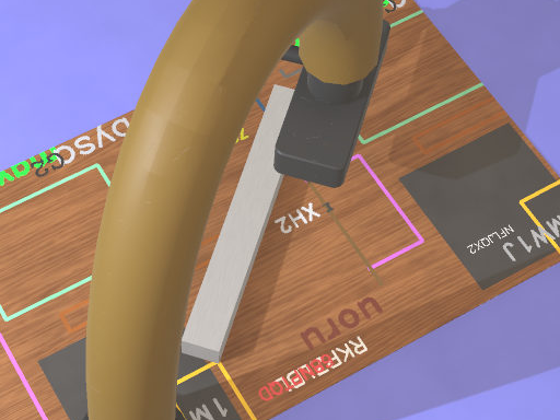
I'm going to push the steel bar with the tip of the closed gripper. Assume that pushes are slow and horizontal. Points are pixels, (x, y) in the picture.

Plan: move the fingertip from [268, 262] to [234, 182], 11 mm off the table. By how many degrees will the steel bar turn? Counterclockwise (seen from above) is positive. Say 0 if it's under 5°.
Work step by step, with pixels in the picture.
In the picture, it goes mostly up.
The center of mass is at [247, 217].
The push's line passes through the center of mass.
Pushing up, through the center of mass, slides it with almost no turn.
Answer: 0
